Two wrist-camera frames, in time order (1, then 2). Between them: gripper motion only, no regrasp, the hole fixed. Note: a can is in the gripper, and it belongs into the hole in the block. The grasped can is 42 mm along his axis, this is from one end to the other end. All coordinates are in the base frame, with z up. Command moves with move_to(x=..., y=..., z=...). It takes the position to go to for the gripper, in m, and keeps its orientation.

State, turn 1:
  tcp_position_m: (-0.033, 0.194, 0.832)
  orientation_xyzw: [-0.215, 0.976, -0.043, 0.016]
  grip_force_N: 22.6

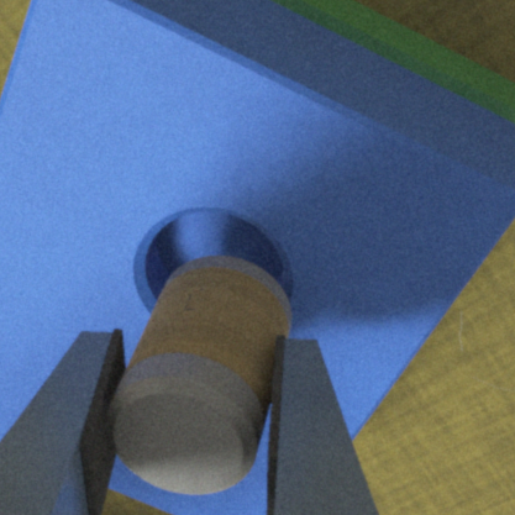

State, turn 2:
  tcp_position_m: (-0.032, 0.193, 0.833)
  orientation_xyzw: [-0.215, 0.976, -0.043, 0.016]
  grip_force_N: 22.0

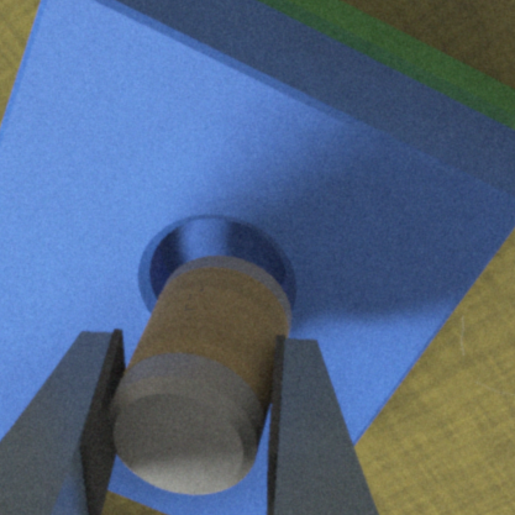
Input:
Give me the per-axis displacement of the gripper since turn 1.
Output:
(0.001, -0.001, 0.001)
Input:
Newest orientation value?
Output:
[-0.215, 0.976, -0.043, 0.016]
